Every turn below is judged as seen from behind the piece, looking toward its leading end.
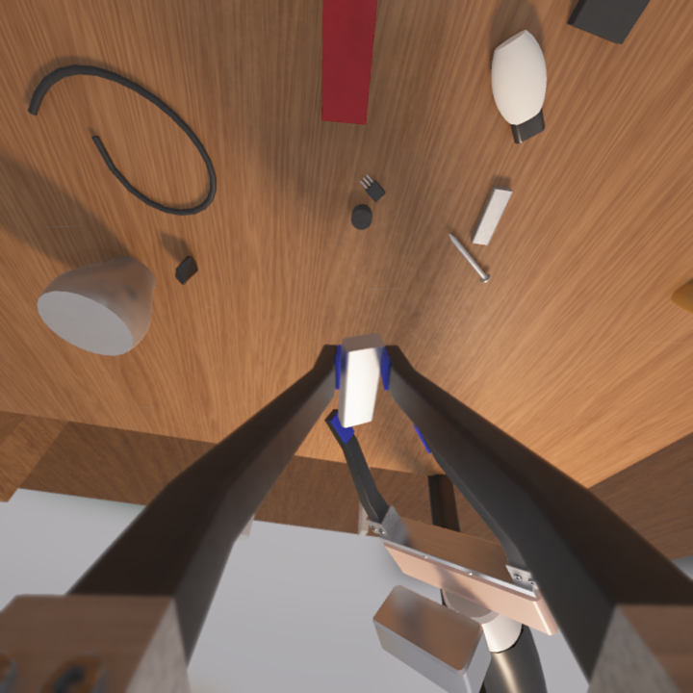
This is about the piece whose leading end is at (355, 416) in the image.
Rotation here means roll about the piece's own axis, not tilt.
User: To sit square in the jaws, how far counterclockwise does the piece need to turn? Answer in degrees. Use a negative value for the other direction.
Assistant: -18.3
